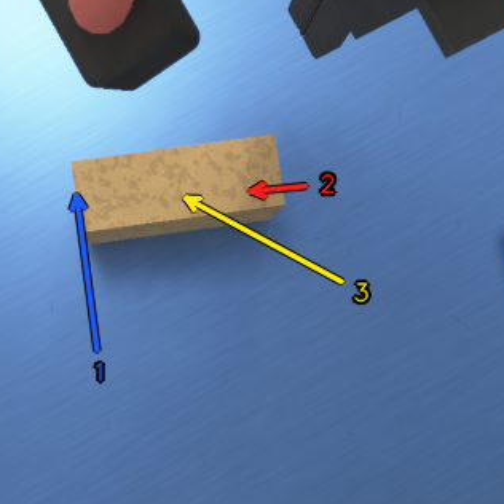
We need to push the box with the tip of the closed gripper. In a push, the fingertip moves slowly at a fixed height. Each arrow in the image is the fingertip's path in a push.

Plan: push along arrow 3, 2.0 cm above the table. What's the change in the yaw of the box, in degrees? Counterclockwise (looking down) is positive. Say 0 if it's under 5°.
20
